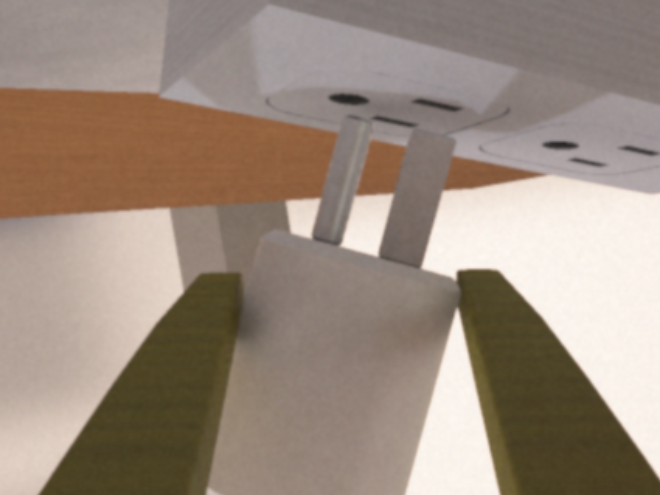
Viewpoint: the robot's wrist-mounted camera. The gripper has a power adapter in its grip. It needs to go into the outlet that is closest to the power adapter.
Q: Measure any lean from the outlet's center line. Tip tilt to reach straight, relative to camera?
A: 7° away from the camera.
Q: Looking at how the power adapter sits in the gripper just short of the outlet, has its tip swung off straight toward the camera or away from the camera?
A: Its tip has swung 7° toward the camera.
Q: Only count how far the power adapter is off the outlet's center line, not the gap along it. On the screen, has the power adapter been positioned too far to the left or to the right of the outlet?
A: It has been positioned too far to the right.
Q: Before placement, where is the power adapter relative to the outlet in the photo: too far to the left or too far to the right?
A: It's too far to the right.
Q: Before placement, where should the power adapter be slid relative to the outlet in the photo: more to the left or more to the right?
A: It should be slid more to the left.
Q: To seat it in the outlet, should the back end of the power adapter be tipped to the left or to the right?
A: right
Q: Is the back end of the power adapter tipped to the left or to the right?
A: left
